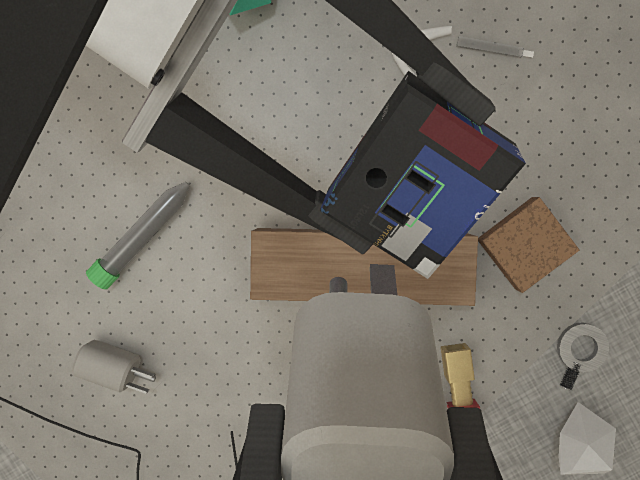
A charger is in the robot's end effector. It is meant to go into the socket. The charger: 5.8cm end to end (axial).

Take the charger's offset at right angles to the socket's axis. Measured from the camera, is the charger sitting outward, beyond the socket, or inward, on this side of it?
Outward
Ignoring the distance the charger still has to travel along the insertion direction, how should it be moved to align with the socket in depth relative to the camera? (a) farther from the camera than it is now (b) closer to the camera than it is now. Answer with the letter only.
b
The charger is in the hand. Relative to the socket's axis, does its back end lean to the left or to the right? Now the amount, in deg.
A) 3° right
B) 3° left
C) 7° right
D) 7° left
C
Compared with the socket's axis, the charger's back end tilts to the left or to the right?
right
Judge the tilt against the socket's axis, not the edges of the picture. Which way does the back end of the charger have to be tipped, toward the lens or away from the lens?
Toward the lens
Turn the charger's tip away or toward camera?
away
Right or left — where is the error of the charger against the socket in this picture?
Left
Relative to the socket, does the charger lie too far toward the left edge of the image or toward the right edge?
It lies too far toward the left edge.
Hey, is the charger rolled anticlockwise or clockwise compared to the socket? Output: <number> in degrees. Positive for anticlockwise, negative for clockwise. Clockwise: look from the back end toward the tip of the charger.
29
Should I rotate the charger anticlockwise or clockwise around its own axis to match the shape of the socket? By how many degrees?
clockwise, 29°
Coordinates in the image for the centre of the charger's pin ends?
(360, 283)
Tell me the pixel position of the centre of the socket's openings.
(392, 189)
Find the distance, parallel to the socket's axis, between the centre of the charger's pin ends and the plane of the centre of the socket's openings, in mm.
25 mm
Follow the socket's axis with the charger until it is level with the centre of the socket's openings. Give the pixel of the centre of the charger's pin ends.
(367, 243)
